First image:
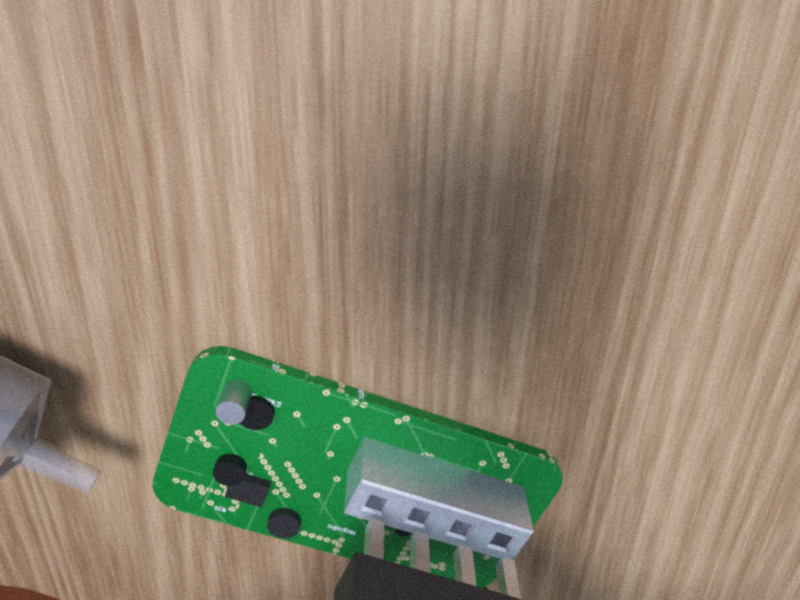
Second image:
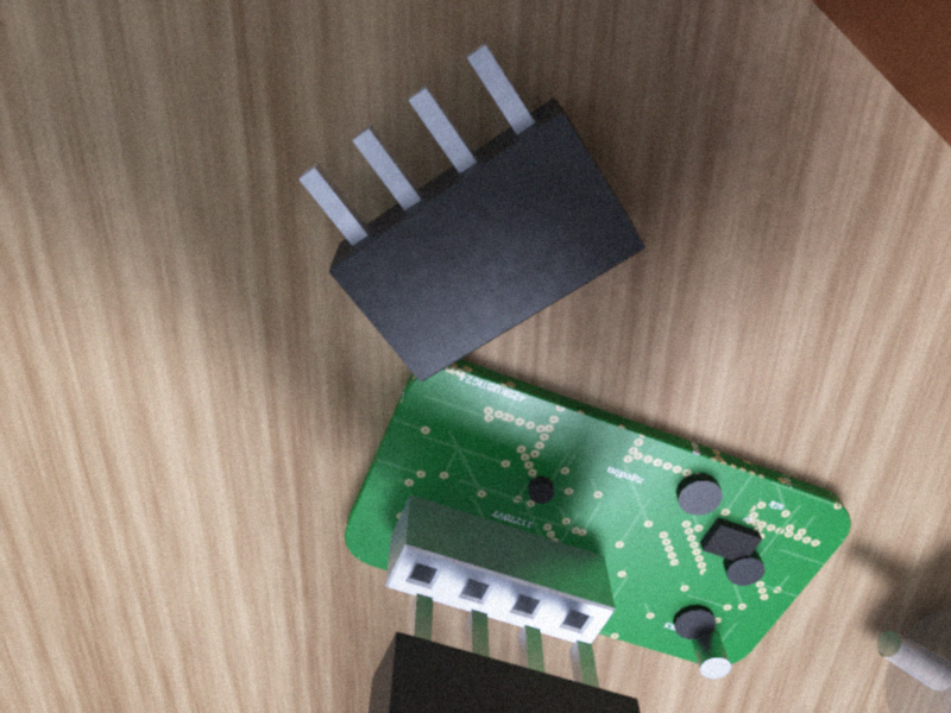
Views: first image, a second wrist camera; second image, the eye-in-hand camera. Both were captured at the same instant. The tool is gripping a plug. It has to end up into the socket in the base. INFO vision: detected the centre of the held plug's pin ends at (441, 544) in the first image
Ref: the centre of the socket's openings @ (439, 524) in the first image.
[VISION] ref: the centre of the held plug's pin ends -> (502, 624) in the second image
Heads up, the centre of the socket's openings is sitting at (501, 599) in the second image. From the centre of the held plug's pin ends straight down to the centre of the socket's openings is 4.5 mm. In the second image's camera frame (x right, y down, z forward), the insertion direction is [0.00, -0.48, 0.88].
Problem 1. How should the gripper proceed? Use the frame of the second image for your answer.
It's lined up and straight, so push it straight in.
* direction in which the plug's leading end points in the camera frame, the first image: [0.01, -0.48, 0.88]
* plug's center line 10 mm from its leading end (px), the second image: (506, 685)
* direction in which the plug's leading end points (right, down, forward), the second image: [-0.01, -0.48, 0.88]
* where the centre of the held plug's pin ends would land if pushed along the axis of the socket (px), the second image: (501, 600)
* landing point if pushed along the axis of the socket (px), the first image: (439, 523)
